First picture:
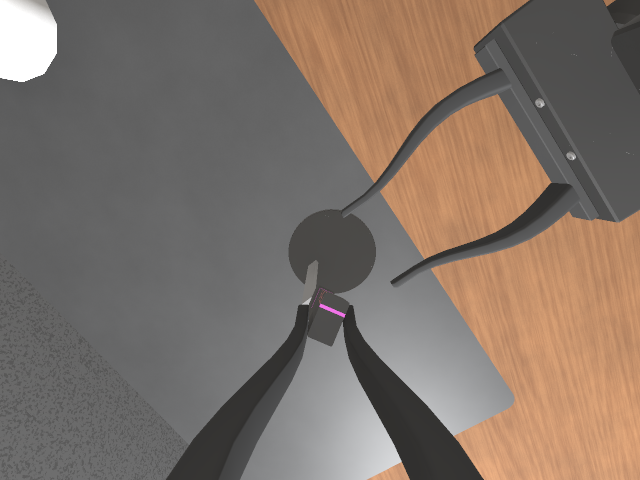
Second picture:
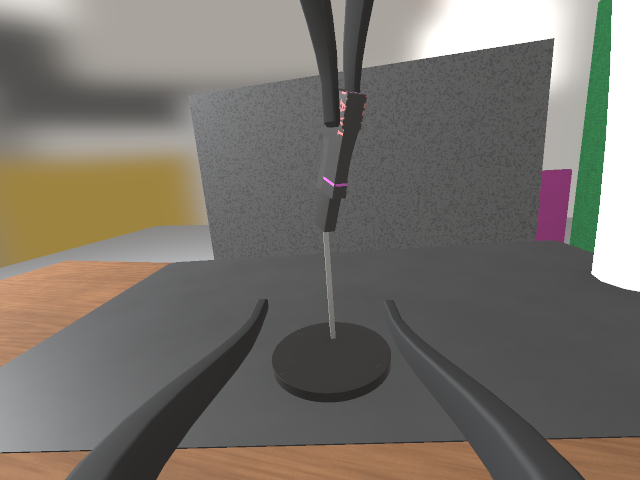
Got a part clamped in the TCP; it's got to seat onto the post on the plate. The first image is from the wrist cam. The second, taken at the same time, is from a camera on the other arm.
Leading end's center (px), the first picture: (317, 299)
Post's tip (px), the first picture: (307, 302)
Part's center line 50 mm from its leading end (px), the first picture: (324, 312)
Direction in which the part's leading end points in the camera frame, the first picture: [-0.07, 0.07, 1.00]
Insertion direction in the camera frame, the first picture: [0.03, -0.27, 0.96]
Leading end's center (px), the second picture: (324, 226)
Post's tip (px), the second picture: (325, 231)
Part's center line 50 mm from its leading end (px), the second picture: (340, 133)
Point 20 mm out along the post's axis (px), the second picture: (323, 196)
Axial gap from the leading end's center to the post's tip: 4.0 mm
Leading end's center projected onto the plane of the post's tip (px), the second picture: (325, 233)
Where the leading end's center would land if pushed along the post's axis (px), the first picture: (317, 296)

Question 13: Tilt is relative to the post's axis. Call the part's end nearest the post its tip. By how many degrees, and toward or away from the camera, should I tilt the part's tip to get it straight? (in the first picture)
20 degrees, toward the camera.

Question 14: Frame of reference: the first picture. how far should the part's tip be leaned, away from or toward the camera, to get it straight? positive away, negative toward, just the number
-20°

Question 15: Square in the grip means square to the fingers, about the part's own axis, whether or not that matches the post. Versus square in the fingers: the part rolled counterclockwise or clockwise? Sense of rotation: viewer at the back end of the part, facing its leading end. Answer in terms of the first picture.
Clockwise

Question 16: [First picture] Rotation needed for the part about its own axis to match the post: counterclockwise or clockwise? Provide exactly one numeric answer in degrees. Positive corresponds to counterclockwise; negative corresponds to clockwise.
-26

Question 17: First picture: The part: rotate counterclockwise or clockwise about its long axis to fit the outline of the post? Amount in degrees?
Clockwise, 26 degrees

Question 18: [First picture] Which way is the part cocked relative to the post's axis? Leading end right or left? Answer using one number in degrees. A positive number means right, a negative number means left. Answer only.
-4

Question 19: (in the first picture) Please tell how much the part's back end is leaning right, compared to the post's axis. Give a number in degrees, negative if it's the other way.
4

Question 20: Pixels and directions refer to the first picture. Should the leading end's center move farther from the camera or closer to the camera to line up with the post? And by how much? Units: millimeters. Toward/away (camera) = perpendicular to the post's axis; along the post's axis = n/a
Farther, 4.3 mm
